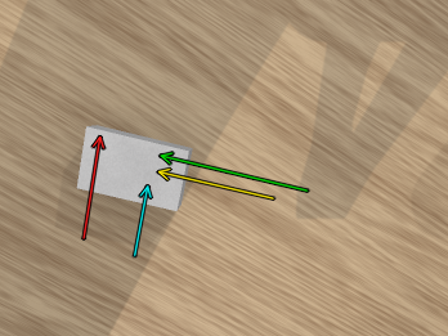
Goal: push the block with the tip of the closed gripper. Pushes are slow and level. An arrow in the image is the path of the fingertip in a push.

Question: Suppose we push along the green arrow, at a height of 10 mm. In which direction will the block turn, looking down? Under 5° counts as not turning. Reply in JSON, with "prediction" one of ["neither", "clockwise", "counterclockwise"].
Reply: {"prediction": "counterclockwise"}
